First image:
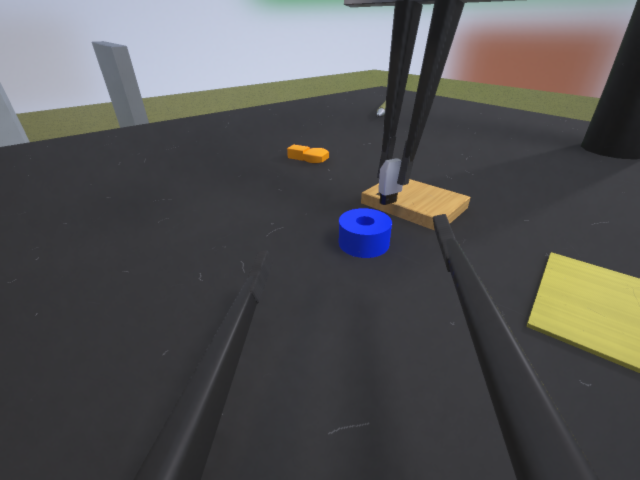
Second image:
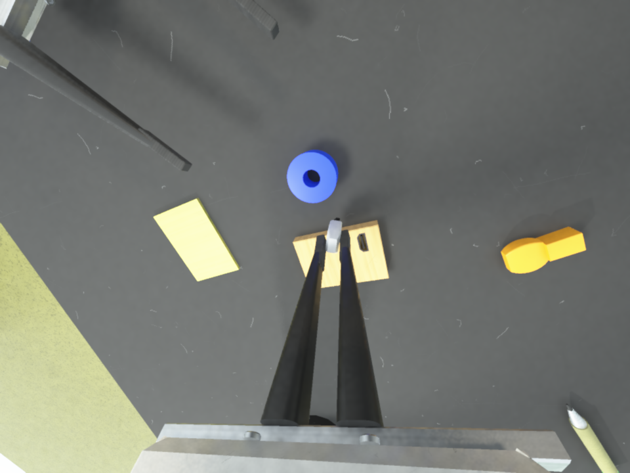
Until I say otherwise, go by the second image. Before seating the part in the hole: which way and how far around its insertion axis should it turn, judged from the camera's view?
counterclockwise 22°
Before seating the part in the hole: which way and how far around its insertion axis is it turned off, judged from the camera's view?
clockwise 22°
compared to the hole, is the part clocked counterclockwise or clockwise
clockwise
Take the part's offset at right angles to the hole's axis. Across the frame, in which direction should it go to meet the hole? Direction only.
right
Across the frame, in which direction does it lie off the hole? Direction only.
left
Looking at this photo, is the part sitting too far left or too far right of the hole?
It's sitting too far left.
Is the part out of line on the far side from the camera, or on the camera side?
On the camera side, 14.9 mm.
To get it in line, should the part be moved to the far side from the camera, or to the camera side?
To the far side from the camera, 14.9 mm.
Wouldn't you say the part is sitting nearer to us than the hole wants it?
Yes
